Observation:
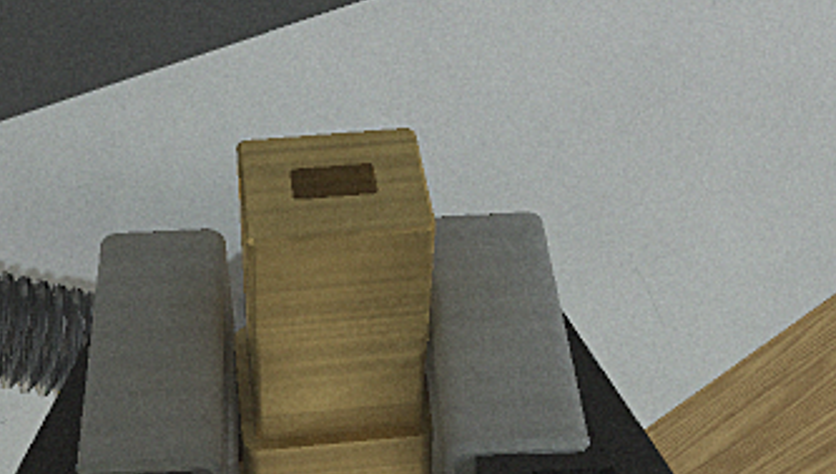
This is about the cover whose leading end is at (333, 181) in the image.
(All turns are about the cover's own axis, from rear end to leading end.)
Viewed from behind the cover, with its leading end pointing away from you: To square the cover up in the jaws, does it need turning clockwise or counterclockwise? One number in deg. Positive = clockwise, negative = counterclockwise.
-4.0
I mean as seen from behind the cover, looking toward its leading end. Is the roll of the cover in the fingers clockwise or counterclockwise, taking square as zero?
clockwise
